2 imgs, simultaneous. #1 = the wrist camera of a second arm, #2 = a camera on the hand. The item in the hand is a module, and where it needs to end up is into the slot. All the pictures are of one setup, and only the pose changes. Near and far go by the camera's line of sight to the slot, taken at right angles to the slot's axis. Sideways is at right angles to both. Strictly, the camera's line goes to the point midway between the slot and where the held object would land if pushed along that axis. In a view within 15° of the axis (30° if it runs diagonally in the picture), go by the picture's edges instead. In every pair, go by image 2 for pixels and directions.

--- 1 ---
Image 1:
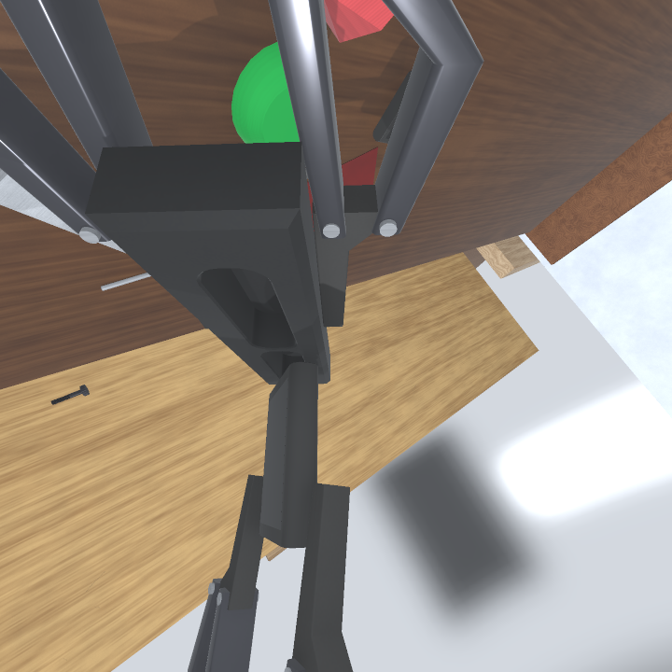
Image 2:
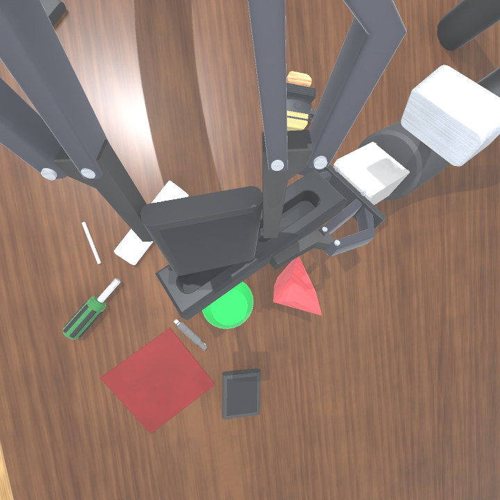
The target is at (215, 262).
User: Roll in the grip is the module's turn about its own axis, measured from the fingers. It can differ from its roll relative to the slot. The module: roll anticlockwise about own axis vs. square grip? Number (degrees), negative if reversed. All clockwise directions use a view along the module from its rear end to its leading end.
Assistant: 13.8
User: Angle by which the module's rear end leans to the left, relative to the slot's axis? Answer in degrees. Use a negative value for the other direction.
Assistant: -6.4
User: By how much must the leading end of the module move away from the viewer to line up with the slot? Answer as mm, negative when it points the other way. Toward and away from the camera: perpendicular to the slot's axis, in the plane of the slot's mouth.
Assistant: 1
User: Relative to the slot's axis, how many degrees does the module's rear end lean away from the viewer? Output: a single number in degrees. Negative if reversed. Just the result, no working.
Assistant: 0.5
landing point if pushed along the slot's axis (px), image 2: (216, 263)
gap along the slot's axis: 7 mm

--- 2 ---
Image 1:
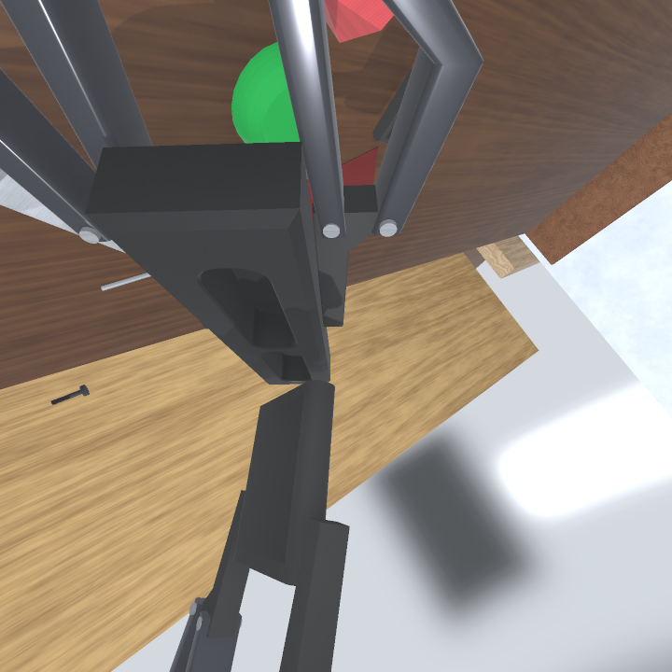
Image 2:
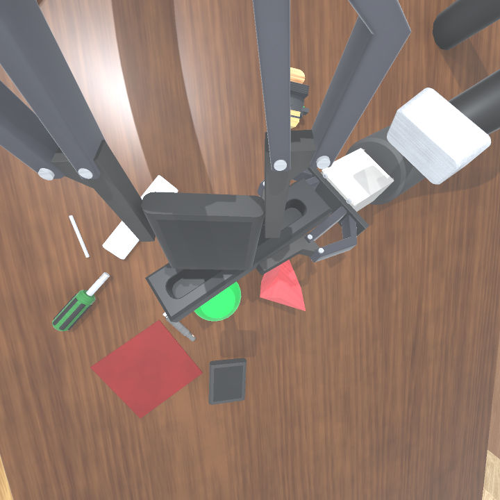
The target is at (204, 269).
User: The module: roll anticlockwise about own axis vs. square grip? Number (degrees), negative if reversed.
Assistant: 0.7
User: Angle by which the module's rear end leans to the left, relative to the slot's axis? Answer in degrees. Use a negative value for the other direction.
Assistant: -4.9
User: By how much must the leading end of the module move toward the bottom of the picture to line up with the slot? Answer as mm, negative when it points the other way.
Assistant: 2
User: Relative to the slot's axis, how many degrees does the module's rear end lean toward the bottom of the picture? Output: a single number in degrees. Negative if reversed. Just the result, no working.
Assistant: -8.6
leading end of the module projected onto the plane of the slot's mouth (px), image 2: (214, 266)
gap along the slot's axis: 16 mm

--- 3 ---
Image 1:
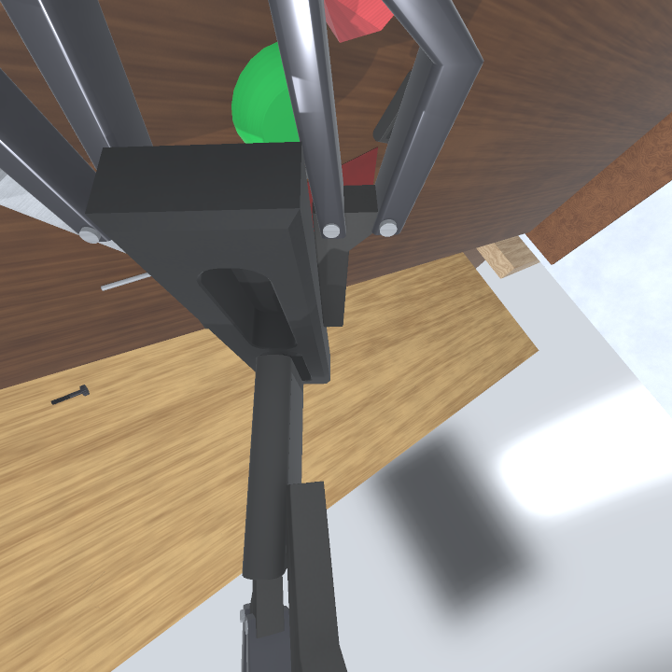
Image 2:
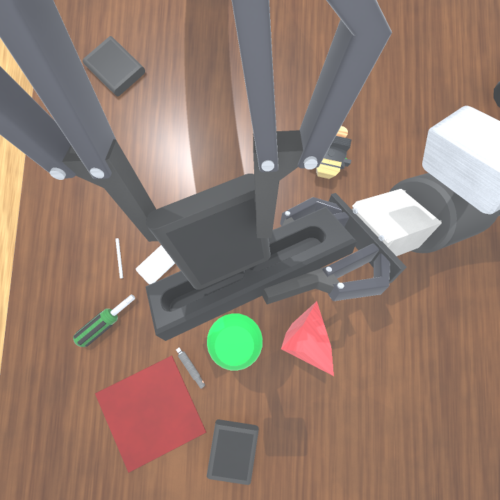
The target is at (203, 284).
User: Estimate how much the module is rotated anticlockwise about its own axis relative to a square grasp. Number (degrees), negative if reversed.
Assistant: 22.4
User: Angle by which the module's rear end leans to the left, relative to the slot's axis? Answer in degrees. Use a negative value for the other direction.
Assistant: 0.0
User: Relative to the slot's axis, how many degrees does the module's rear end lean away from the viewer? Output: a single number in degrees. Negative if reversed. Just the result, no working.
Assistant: 0.0
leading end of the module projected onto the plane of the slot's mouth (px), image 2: (233, 272)
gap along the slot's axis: 7 mm
